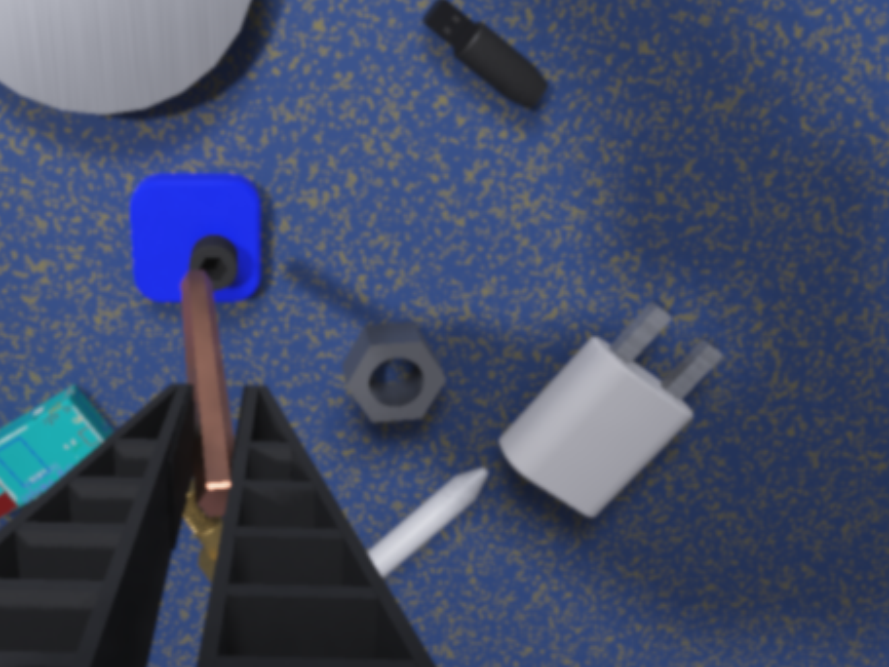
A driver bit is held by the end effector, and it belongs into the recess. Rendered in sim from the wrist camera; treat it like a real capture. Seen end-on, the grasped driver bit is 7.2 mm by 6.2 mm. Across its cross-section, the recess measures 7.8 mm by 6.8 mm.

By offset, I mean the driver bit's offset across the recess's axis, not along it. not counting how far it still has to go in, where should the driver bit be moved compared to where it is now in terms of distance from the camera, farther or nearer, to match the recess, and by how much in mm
farther, 8.7 mm
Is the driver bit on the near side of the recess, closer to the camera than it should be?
Yes
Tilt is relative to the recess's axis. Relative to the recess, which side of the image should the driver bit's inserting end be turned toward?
Right
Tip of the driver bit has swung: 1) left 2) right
1
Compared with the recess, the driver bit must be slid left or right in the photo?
Right
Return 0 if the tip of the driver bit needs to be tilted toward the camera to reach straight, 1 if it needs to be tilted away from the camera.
1
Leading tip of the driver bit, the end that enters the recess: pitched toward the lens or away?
Toward the lens
